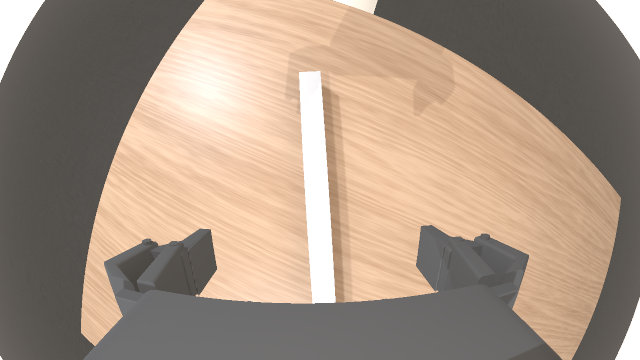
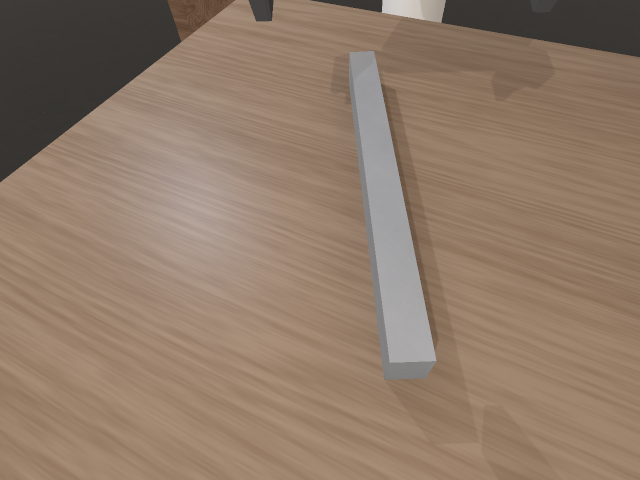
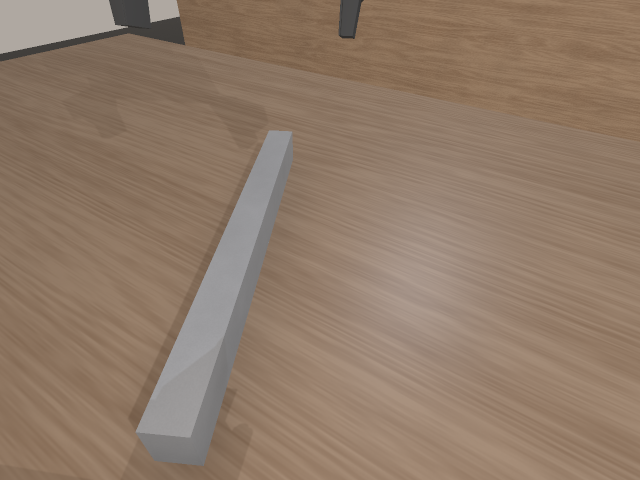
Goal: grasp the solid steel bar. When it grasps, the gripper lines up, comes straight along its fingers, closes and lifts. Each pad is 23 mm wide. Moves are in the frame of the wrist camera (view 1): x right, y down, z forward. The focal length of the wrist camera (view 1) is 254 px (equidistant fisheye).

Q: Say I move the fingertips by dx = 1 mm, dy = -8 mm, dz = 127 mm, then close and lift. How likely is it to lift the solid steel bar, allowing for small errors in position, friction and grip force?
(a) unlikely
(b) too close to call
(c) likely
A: c

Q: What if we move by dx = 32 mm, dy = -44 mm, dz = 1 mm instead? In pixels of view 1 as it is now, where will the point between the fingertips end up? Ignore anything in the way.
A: (381, 162)

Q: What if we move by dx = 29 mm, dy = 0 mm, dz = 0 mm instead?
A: (374, 250)
